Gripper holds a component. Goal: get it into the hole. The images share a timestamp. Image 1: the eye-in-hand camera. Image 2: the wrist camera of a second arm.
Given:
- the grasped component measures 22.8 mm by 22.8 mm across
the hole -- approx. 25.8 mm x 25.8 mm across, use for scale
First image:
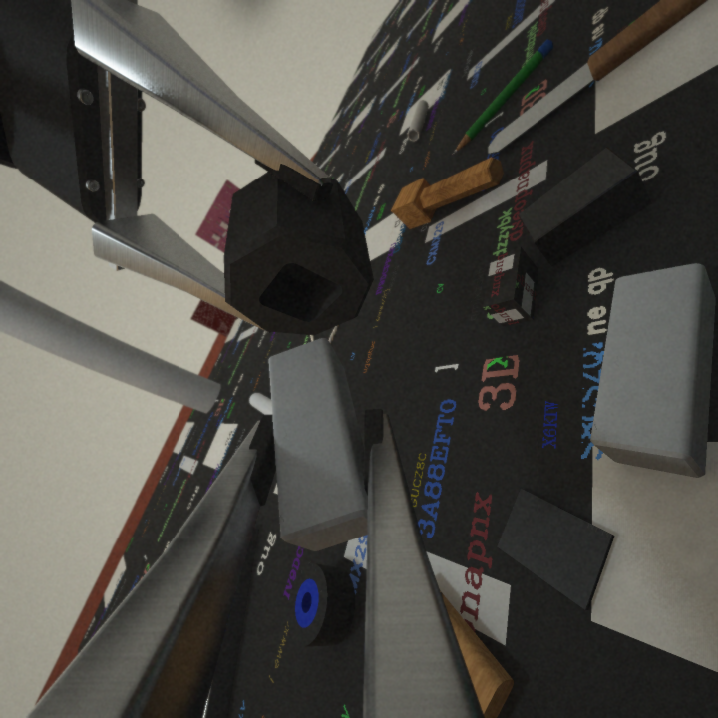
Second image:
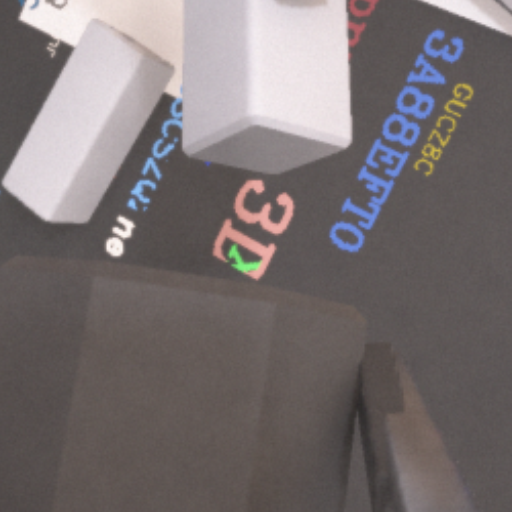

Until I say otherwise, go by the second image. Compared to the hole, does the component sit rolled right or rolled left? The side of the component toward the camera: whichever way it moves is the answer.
Left
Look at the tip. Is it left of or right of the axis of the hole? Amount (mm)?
9.1 mm right
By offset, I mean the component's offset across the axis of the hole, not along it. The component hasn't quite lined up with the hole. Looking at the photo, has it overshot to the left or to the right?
It has overshot to the right.
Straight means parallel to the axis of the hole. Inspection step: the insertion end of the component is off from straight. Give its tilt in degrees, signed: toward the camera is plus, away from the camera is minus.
3.4°
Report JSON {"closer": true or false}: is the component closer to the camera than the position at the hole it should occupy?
{"closer": false}
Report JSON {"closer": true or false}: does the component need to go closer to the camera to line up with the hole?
{"closer": true}
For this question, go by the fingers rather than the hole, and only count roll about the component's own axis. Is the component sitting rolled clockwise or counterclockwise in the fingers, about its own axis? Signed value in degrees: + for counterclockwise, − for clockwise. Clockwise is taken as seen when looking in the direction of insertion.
10.8
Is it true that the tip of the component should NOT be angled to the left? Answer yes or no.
no
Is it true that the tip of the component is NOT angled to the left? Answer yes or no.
yes
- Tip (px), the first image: (308, 362)
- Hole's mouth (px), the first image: (301, 295)
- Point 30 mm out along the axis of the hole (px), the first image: (303, 358)
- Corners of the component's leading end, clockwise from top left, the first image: (270, 356), (323, 337), (341, 368), (294, 385)
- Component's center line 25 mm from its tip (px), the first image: (317, 419)
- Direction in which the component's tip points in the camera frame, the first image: [-0.24, -0.75, 0.62]
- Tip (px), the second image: (266, 152)
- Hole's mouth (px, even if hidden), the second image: (191, 286)
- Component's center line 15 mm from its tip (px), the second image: (264, 73)
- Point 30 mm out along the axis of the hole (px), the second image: (219, 113)
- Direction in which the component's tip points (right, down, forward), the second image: [0.02, 0.98, -0.18]
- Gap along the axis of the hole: 25.6 mm
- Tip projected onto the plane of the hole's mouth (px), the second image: (244, 295)
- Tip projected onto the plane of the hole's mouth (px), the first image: (306, 311)
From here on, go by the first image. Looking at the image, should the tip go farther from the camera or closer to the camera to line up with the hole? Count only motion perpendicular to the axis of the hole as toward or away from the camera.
Closer
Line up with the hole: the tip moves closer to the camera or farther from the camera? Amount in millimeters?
9.7 mm closer
